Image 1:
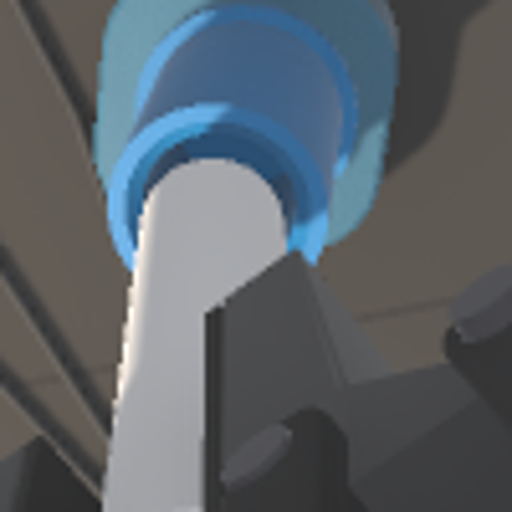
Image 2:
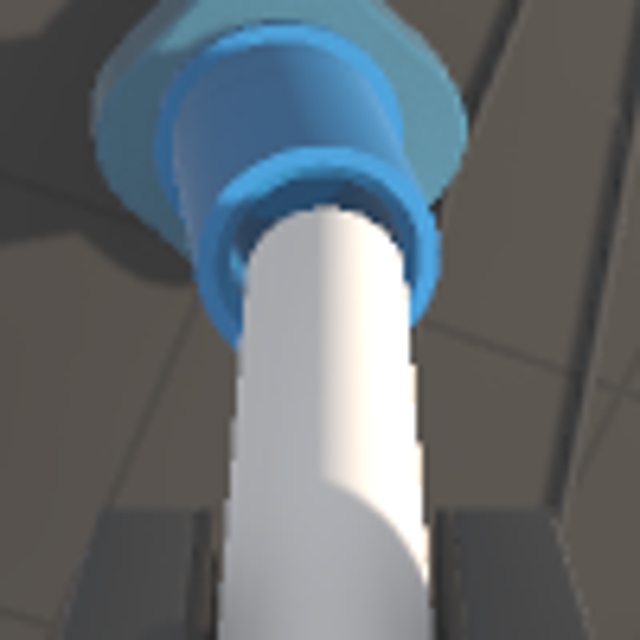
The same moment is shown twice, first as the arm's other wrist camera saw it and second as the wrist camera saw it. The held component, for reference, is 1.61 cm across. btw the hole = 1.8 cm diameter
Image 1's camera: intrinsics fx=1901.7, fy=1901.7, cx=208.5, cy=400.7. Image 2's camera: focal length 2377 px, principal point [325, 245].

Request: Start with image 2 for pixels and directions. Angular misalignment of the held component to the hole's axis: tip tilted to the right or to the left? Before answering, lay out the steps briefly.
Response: Tip at [325, 282]
50 mm back along its center line: [325, 519]
If it were straight, that would be at [402, 516]
The difference has a component of 74.3 px to the left
At about 12.12 px/mm, that's 74.3 / 12.12 = 6.1 mm
Its tail end leans asin(6.1 / 50) = 7° that way, so its tip points to the right
Answer: Right

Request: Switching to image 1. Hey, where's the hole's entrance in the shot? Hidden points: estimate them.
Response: [217, 212]

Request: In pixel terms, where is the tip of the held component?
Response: [212, 228]

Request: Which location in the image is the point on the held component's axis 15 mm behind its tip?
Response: [211, 268]

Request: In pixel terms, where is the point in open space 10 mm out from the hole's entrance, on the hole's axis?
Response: [208, 243]

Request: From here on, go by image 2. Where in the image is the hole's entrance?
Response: [318, 261]

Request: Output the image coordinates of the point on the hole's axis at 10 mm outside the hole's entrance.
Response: [330, 299]

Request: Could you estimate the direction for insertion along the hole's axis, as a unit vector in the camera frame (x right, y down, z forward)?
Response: [-0.13, -0.37, 0.92]

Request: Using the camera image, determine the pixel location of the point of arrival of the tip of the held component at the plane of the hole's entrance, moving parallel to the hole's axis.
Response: [318, 261]

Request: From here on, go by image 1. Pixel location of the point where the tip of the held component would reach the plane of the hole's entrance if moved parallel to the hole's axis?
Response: [217, 212]

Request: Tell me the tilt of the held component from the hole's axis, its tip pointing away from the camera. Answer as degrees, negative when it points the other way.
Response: 6
